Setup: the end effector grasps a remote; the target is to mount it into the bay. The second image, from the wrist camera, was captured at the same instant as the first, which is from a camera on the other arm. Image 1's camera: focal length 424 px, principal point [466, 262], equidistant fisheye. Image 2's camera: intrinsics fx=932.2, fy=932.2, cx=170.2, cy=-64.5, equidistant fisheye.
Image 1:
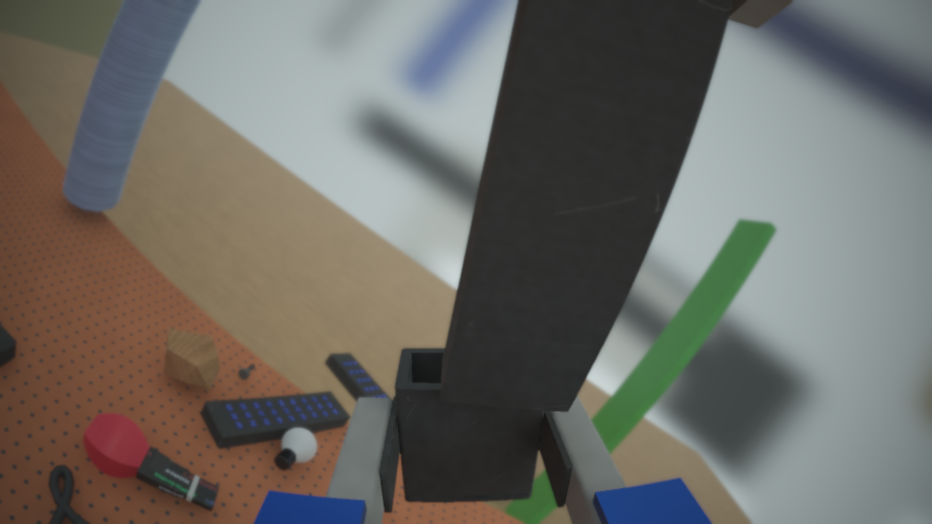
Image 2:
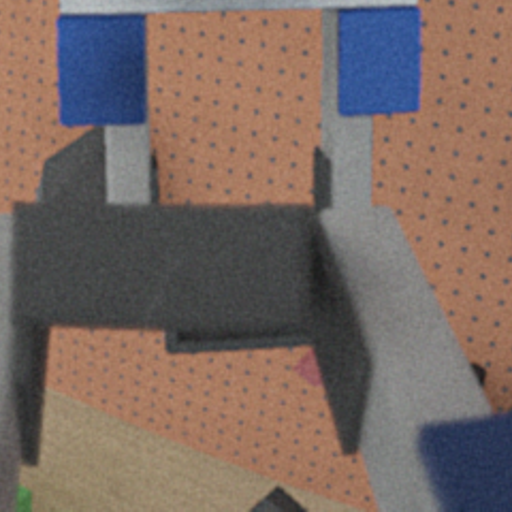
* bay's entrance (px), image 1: [469, 366]
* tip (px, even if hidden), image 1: [503, 389]
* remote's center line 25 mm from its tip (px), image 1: [530, 312]
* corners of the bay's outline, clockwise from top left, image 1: [411, 352], [524, 351], [535, 381], [406, 382]
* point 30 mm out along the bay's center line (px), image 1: [472, 266]
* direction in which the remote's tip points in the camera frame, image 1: [-0.18, 0.83, 0.53]
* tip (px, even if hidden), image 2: [219, 246]
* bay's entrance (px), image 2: [248, 308]
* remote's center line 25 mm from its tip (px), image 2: [213, 248]
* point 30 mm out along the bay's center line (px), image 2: [266, 356]
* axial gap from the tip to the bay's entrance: 3.9 mm
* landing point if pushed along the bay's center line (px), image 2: [218, 241]
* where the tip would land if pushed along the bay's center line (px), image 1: [502, 401]
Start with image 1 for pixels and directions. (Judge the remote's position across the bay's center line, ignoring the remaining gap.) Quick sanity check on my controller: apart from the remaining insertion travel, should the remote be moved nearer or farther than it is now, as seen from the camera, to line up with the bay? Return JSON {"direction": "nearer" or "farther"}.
{"direction": "farther"}
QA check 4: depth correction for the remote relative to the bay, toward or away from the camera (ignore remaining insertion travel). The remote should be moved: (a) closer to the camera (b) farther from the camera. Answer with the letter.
b
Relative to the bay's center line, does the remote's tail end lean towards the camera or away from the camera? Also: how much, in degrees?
towards, 16°
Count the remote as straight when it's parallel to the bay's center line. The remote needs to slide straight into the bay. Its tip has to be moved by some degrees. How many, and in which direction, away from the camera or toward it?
16 degrees, toward the camera.
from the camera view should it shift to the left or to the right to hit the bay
to the left
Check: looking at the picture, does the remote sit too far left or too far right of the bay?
Too far right
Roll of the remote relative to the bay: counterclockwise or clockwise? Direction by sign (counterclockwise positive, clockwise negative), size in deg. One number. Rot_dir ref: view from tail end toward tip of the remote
-1
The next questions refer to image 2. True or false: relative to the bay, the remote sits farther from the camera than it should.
False
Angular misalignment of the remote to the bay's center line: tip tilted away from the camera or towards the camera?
away
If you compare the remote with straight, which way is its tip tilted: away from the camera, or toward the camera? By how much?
Away from the camera, 18 degrees
